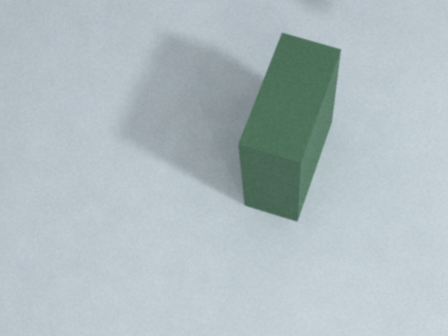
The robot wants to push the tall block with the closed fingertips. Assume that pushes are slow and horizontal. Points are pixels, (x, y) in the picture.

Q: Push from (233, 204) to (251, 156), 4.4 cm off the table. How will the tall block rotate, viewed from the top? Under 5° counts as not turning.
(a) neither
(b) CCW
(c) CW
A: c
